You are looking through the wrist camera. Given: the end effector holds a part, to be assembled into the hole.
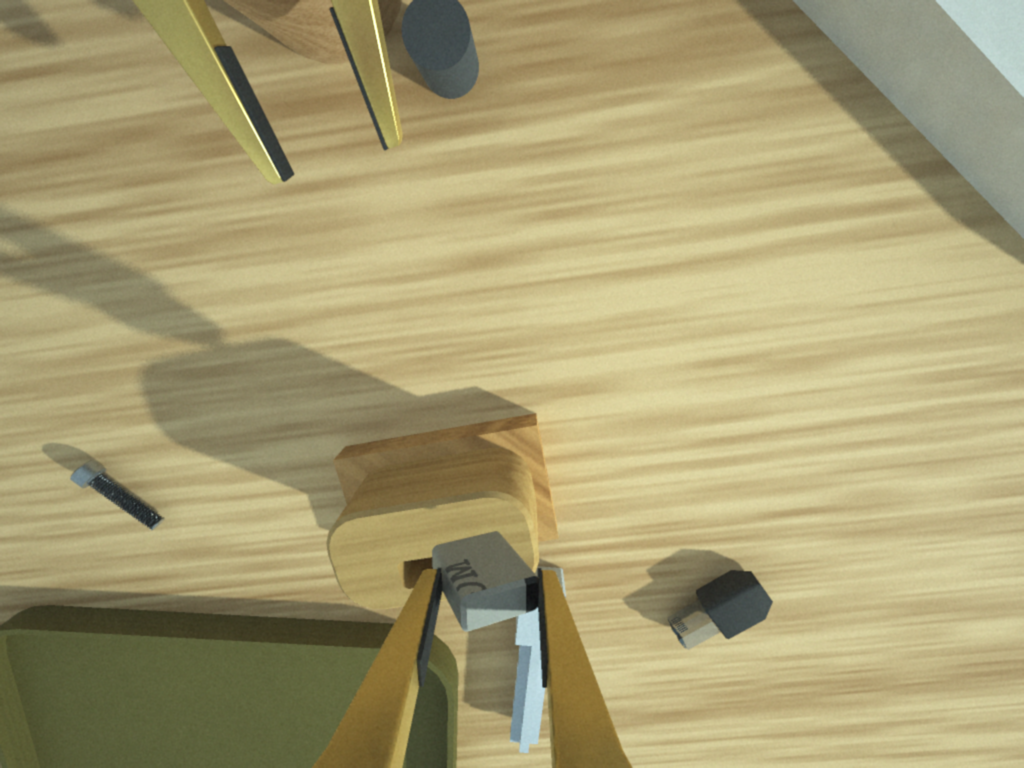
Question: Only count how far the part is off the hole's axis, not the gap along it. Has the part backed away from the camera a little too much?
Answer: No

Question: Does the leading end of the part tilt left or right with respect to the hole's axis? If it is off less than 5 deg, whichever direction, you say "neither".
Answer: left

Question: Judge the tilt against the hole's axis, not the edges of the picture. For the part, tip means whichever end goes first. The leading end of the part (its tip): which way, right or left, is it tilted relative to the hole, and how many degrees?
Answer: Left, 24°

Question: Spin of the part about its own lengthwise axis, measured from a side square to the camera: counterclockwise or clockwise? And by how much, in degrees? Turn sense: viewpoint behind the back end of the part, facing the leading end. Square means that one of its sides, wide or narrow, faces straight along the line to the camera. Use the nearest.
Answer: clockwise, 28 deg

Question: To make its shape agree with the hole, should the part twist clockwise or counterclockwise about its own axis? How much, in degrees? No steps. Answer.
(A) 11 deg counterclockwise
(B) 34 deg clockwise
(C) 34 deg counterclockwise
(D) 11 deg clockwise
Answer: A

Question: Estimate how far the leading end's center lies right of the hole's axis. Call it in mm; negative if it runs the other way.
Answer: 7.9

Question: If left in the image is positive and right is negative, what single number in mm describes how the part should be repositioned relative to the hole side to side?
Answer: +7.9 mm

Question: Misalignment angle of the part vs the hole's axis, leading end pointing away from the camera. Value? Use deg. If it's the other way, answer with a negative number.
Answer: 11

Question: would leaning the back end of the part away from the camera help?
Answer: yes

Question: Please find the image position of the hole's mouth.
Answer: [431, 571]

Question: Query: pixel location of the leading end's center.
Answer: [466, 551]

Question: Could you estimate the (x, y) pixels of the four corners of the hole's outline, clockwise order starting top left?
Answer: [395, 562], [460, 552], [467, 580], [403, 589]

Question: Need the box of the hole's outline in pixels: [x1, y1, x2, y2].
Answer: [395, 552, 467, 589]

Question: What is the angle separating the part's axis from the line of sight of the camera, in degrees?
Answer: 35 deg

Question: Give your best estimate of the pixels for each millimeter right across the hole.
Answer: 3.5

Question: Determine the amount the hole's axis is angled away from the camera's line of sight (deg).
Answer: 38 deg

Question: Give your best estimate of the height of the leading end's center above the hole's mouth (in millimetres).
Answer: 12.9 mm

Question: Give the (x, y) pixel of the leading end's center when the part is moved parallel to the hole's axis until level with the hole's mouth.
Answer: [471, 523]

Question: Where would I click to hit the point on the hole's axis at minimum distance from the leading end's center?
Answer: [423, 602]
